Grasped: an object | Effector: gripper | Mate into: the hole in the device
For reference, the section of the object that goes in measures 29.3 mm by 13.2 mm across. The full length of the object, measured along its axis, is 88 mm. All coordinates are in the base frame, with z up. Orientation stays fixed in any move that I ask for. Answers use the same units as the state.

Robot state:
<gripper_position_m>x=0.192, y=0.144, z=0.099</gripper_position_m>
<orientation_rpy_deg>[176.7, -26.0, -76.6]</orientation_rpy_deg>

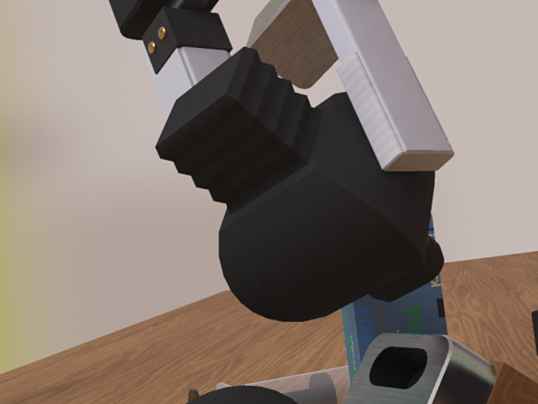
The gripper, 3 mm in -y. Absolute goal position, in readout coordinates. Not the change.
x=0.192, y=0.141, z=0.099
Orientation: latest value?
[176.7, -26.0, -76.6]
